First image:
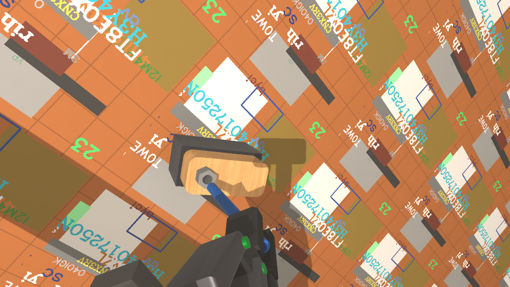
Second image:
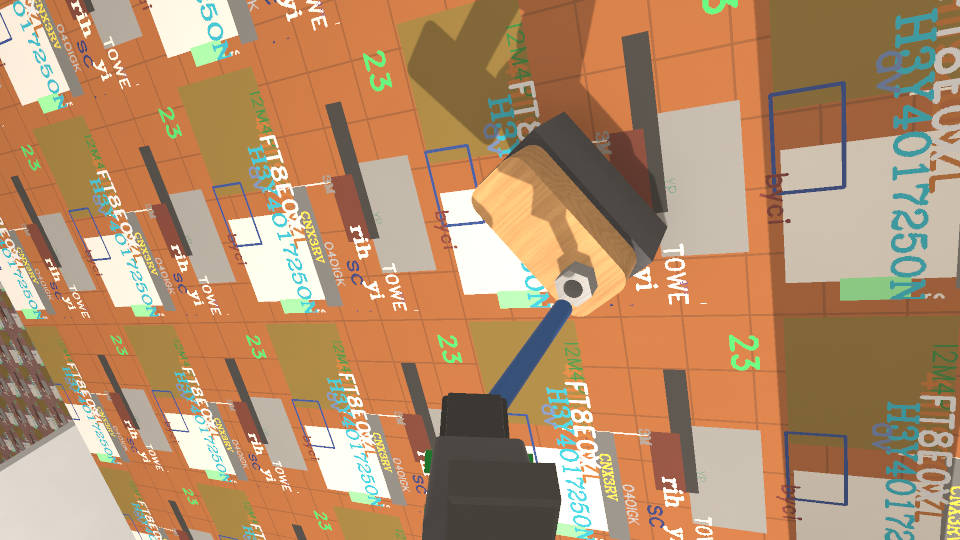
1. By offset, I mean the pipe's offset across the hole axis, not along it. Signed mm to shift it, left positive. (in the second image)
1 mm
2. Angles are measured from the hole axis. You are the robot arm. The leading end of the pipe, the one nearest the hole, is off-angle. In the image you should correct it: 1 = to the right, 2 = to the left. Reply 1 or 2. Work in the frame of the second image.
2
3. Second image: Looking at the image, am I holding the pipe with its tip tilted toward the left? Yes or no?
No
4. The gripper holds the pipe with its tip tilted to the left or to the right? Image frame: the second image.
The tip is tilted to the right.
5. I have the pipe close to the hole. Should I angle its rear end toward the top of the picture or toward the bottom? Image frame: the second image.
Top
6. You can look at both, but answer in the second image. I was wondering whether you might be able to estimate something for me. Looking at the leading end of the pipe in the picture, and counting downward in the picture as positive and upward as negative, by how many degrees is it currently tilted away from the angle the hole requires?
-2°
